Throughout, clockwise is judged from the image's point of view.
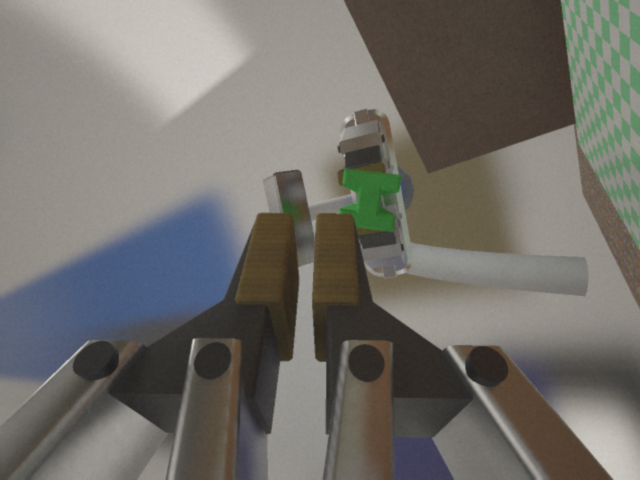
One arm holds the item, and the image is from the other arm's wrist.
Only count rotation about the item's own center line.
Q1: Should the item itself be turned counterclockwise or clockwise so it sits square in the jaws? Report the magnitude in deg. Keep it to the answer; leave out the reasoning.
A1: 18° counterclockwise

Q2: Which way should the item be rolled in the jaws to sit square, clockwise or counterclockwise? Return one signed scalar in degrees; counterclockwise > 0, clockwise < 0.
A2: +18

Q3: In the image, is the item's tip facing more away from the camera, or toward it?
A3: Toward
